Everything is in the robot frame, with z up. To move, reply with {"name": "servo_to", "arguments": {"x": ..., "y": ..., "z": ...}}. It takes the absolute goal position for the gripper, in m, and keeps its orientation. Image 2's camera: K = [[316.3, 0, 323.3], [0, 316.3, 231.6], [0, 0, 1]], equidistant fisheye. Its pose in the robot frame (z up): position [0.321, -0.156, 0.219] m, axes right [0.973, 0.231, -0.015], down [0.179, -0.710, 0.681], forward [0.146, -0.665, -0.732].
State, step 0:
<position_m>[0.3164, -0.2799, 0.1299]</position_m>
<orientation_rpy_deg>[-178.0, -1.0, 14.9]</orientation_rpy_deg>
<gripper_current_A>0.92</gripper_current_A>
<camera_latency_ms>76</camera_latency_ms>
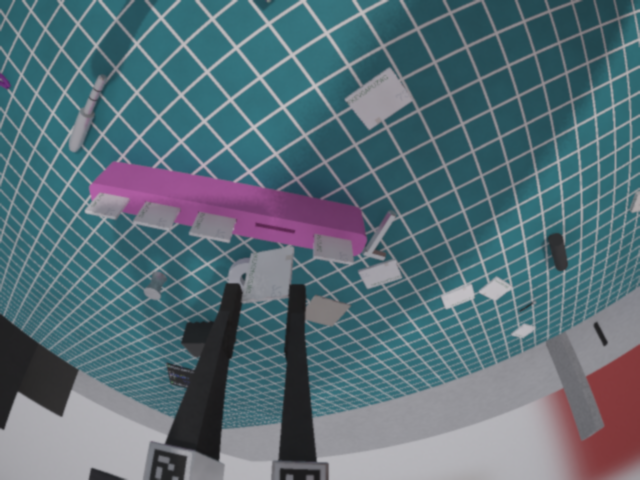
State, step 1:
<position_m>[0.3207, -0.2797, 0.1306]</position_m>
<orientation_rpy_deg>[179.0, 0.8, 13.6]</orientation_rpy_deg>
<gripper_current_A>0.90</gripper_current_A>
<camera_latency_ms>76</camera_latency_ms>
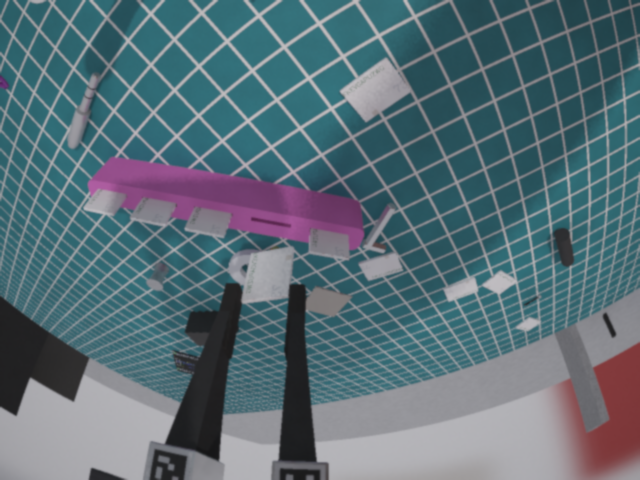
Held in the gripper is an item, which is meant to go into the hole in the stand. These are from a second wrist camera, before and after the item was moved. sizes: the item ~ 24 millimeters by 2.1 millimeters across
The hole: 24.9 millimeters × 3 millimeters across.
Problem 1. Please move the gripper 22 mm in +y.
{"name": "servo_to", "arguments": {"x": 0.3207, "y": -0.2577, "z": 0.1306}}

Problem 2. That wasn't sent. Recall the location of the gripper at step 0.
[0.3164, -0.2799, 0.1299]

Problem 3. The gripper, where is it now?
[0.3207, -0.2797, 0.1306]
